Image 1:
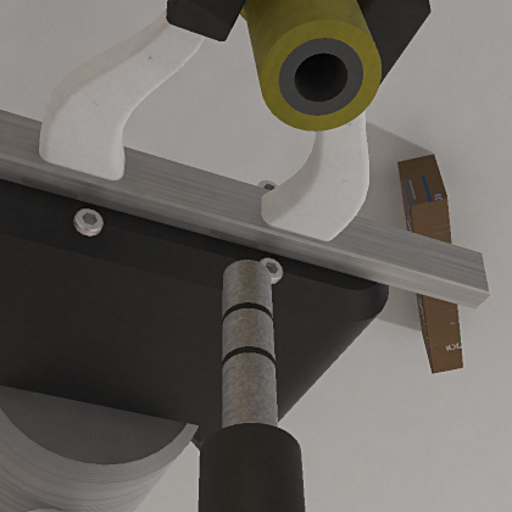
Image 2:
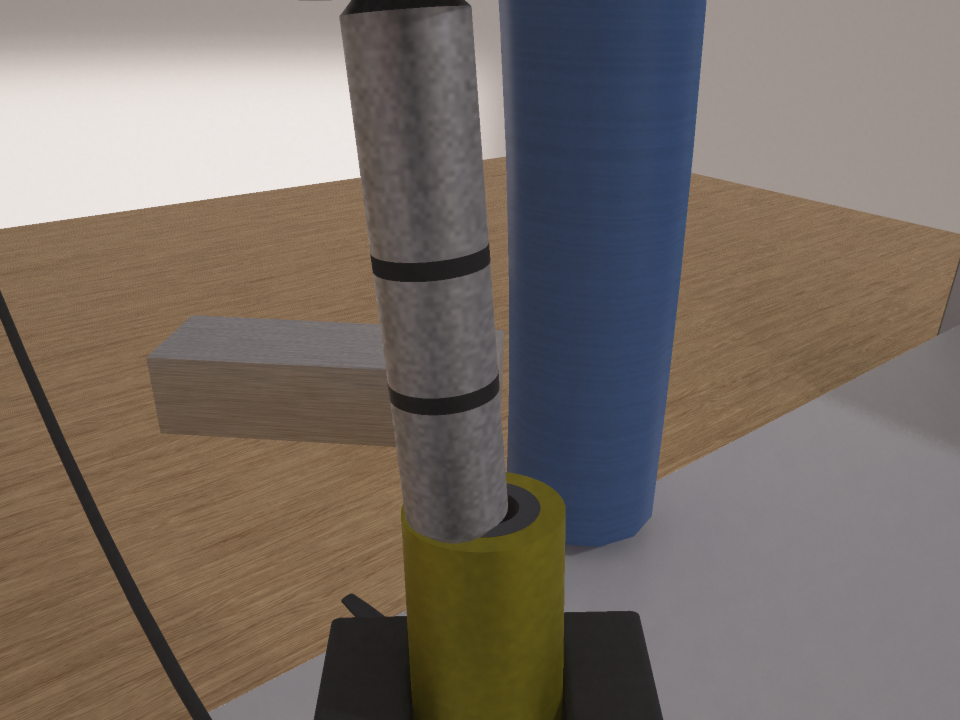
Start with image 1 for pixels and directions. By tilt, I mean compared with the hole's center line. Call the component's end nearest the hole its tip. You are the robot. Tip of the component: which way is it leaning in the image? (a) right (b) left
a
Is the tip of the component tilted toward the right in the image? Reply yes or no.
yes
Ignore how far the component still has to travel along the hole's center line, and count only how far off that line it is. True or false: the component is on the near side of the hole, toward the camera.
False
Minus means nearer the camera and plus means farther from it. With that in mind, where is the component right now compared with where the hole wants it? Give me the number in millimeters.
+19.0 mm
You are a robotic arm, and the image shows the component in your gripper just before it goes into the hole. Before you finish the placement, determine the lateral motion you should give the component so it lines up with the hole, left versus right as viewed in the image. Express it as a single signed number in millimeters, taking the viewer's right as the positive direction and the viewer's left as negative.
+14.8 mm
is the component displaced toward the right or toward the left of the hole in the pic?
toward the left
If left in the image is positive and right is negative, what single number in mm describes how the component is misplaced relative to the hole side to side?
+14.8 mm
